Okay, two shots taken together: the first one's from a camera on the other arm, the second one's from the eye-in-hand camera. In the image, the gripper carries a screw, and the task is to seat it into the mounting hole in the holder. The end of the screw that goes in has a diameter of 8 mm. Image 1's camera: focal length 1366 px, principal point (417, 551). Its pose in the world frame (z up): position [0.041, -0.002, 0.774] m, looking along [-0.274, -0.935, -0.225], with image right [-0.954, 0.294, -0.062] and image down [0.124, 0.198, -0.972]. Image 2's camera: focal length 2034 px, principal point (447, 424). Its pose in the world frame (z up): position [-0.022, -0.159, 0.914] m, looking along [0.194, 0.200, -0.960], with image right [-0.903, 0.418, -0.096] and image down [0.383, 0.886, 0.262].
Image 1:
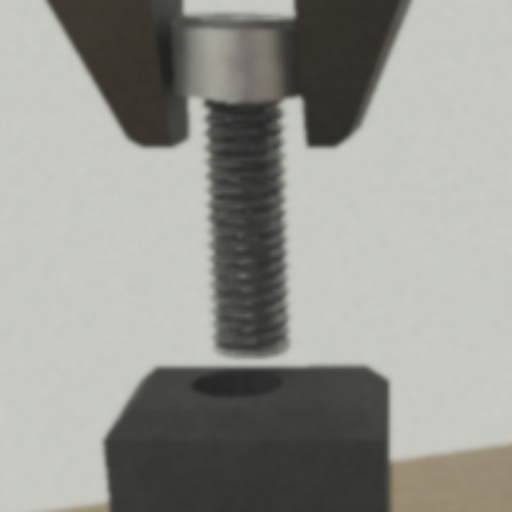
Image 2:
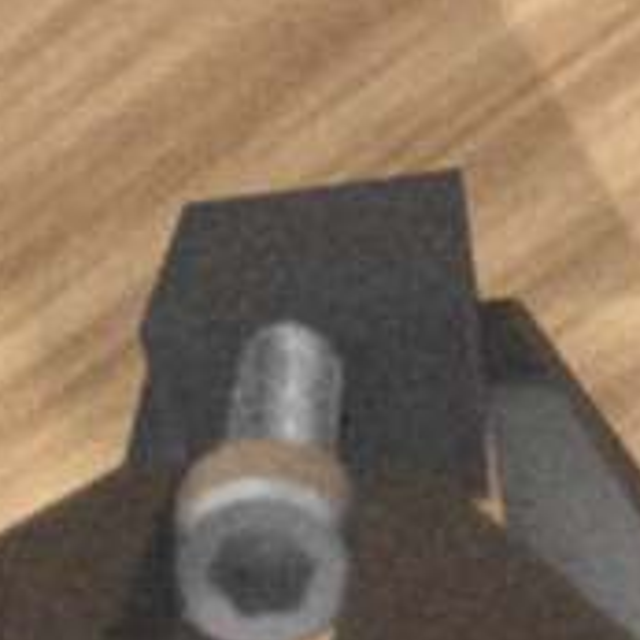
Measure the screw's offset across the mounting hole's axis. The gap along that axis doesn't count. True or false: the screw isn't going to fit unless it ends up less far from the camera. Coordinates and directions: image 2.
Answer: False
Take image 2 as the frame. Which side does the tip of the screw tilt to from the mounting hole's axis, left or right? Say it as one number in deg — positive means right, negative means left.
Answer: -1
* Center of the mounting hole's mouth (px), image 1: (236, 383)
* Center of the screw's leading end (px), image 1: (251, 348)
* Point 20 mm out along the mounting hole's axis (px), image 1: (224, 170)
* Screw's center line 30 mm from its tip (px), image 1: (241, 24)
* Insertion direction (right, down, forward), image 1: [0.00, 0.91, 0.41]
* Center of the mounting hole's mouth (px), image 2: (291, 420)
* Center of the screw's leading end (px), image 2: (290, 370)
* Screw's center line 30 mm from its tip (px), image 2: (263, 567)
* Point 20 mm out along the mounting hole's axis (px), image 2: (269, 545)
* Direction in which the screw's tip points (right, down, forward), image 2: [-0.01, -0.44, 0.90]
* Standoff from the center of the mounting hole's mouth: 2.0 mm
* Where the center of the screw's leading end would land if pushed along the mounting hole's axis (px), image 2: (292, 359)
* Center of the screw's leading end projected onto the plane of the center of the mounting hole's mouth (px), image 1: (252, 368)
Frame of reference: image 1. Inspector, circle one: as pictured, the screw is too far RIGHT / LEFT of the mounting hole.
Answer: Right
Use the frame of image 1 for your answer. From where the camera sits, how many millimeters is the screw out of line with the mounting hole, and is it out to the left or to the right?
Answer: 1.6 mm, to the right
